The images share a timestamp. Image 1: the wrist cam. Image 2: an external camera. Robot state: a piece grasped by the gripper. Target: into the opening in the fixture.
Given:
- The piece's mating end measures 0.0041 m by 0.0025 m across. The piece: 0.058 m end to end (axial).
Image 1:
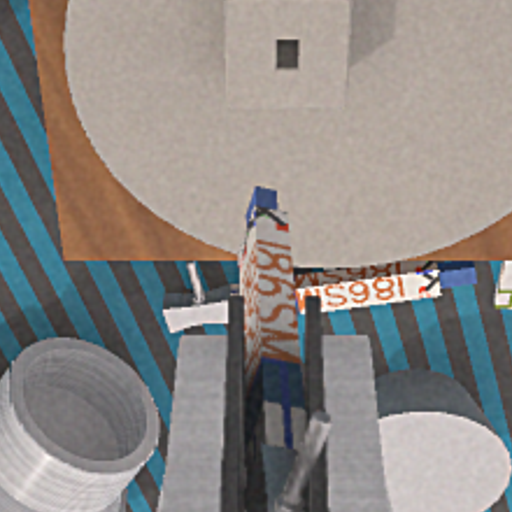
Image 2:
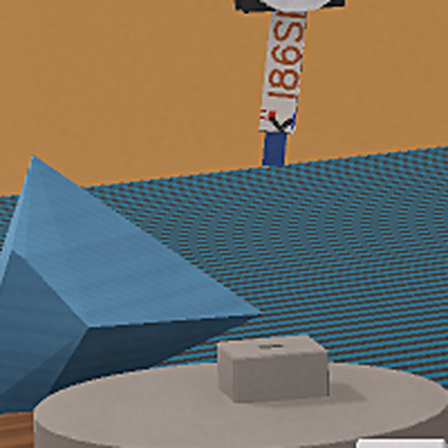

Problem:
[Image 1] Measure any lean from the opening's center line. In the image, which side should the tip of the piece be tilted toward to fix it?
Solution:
Right
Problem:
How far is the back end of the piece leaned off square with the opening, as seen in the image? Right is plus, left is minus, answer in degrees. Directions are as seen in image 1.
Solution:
2°
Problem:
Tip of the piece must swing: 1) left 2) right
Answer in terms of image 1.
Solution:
2
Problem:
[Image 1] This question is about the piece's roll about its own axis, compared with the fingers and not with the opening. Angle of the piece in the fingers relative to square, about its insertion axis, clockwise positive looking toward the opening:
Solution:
+16°
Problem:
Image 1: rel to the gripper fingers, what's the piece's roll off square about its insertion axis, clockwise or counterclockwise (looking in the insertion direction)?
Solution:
clockwise
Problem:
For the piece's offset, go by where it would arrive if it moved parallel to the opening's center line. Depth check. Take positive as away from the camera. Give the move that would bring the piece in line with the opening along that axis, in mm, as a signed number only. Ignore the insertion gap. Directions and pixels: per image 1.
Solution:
+2
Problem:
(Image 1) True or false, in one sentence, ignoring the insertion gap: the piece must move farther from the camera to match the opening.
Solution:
True, it must move farther from the camera.
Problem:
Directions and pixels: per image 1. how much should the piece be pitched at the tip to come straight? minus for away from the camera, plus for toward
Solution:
+8°
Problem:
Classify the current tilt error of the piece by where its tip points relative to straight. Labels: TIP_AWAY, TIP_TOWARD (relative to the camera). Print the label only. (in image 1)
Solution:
TIP_AWAY
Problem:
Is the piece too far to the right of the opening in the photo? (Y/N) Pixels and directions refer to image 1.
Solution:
N
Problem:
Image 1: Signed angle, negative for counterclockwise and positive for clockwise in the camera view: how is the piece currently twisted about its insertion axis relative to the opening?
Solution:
16°
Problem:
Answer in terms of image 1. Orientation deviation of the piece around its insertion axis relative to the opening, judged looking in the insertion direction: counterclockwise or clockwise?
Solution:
clockwise
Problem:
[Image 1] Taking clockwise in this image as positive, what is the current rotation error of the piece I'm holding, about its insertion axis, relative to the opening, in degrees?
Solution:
+16°
